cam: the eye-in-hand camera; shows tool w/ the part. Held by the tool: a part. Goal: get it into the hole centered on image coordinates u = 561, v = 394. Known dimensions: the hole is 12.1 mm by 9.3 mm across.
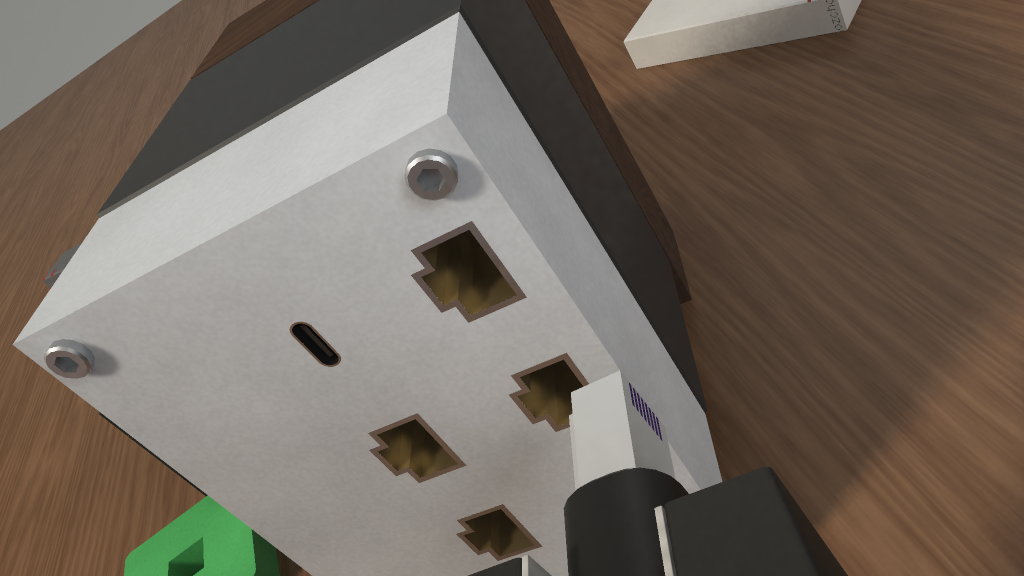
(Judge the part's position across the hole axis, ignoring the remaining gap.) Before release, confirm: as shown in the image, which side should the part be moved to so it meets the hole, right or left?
Left
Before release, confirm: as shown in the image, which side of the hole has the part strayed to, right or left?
Right
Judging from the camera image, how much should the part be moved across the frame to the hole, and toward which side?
7.4 mm toward the left
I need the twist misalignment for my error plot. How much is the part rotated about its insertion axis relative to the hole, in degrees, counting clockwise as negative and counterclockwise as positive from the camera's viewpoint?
4°
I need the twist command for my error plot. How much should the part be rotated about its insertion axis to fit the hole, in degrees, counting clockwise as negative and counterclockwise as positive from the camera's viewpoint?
-4°
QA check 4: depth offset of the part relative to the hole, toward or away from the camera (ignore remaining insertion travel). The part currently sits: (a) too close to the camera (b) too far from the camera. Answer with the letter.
a
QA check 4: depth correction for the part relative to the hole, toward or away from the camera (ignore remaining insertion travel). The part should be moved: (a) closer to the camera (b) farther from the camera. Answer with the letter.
b
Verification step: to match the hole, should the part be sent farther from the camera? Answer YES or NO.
YES
